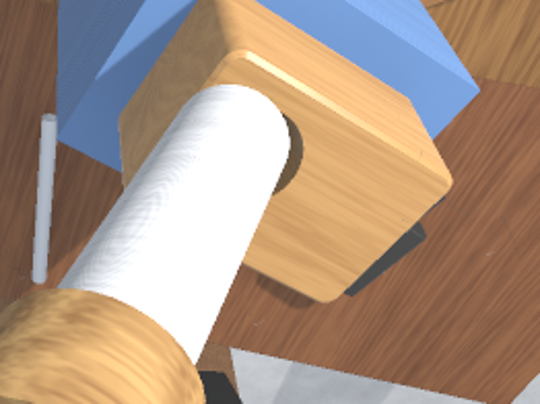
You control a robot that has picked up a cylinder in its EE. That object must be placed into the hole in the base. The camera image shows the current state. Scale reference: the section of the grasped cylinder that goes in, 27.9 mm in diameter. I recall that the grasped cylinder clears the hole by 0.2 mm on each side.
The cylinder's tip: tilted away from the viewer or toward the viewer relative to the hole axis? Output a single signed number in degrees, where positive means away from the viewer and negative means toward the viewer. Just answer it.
12
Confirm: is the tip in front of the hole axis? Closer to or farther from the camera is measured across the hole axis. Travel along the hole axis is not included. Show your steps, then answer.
Tip at (232, 138), hole at (245, 157)
Gap along the axis ≈ 4.6 mm
Pushed straight in, it lands at (229, 128)
Its miss has a component of 33.0 px toward the viewer
Scale that way ≈ 3.51 px/mm
Offset = 33.0 / 3.51 = 9.4 mm
Final answer: Yes
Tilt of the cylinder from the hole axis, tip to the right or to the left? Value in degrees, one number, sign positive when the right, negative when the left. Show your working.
Tip at (232, 138)
50 mm back along its center line: (172, 244)
If it were straight, that would be at (264, 268)
The difference has a component of 82.5 px to the left
At about 5.11 px/mm, that's 82.5 / 5.11 = 16.1 mm
Its back end leans asin(16.1 / 50) = 19° that way, so its tip points to the right
Final answer: 19
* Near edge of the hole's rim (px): (233, 108)
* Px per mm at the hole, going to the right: 4.2
